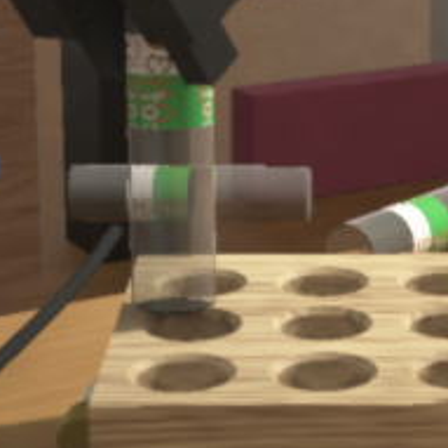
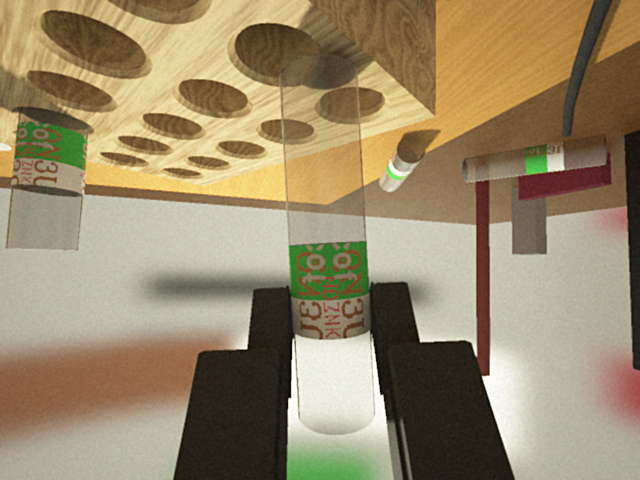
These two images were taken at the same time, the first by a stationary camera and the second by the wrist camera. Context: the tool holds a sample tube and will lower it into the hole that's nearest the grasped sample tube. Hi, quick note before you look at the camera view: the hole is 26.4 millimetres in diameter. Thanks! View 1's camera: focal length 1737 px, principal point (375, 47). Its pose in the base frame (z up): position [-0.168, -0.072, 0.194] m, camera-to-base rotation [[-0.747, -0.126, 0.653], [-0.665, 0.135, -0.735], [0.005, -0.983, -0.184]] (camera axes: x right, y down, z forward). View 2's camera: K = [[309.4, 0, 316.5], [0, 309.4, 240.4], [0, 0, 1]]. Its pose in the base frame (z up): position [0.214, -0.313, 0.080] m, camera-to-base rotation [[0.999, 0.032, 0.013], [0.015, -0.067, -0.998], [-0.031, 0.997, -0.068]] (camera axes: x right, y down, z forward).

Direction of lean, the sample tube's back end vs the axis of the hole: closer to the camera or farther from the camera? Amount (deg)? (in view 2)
Farther, 4 deg
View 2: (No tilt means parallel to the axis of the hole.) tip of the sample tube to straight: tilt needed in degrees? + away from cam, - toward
+4°
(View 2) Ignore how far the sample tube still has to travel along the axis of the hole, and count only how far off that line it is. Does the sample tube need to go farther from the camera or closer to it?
Closer to the camera, by 3.6 mm.
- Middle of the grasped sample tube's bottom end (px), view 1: (174, 305)
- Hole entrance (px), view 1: (192, 323)
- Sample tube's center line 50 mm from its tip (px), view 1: (171, 142)
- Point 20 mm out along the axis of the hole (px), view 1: (191, 259)
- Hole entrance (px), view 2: (277, 60)
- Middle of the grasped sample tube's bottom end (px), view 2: (318, 74)
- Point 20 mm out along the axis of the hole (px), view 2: (275, 121)
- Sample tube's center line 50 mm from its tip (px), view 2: (326, 226)
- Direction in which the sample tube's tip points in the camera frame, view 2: [-0.05, -1.00, -0.01]
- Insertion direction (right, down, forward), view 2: [0.03, -1.00, 0.07]
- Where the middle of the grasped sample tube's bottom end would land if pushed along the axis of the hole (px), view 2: (318, 70)
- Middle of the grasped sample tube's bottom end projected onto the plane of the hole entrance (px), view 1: (174, 310)
